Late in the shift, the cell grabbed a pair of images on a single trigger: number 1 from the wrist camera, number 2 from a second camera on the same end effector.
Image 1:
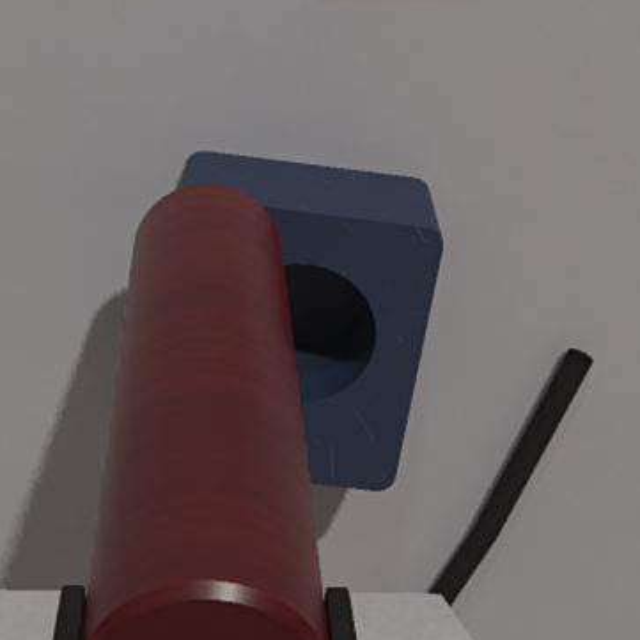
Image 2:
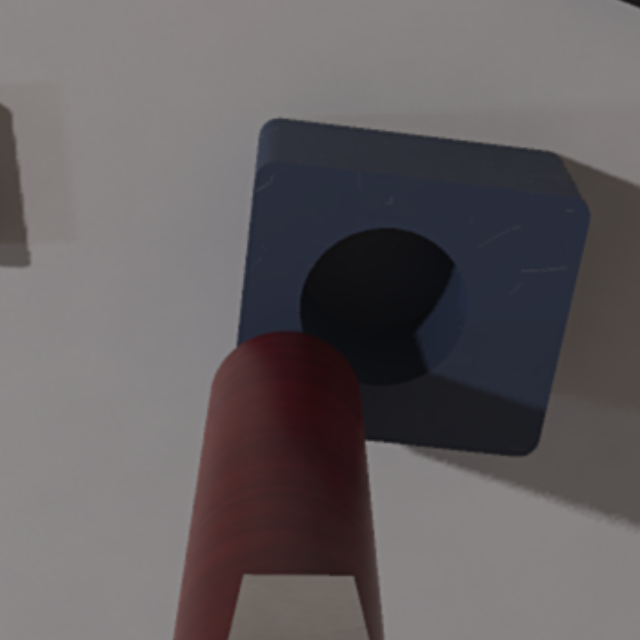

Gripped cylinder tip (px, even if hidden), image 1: [207, 251]
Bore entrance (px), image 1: [298, 335]
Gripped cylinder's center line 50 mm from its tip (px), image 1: [206, 454]
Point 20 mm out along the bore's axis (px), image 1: [299, 409]
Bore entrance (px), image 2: [383, 309]
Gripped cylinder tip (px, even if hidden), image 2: [285, 400]
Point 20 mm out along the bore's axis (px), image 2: [392, 379]
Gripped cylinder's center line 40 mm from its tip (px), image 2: [281, 558]
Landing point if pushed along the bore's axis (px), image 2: [285, 398]
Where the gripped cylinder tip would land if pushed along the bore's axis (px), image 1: [207, 249]
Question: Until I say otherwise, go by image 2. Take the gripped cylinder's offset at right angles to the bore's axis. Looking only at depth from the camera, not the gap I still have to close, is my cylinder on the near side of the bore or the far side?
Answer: It's on the far side.
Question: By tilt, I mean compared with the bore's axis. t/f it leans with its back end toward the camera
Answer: true
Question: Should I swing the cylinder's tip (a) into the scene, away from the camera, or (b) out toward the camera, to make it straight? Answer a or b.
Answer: b
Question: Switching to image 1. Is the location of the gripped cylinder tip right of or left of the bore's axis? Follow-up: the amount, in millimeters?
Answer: Left, 12.2 mm
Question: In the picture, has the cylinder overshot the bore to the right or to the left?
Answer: It has overshot to the left.
